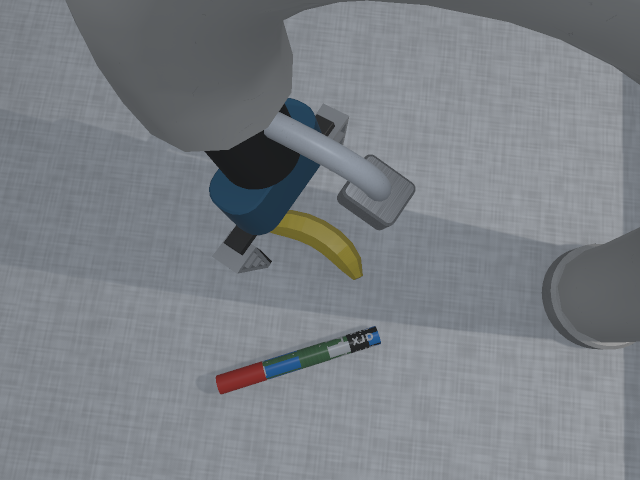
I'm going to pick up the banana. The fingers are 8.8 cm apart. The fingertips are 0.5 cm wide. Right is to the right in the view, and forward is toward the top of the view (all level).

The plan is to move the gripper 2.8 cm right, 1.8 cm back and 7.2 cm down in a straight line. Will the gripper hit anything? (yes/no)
yes
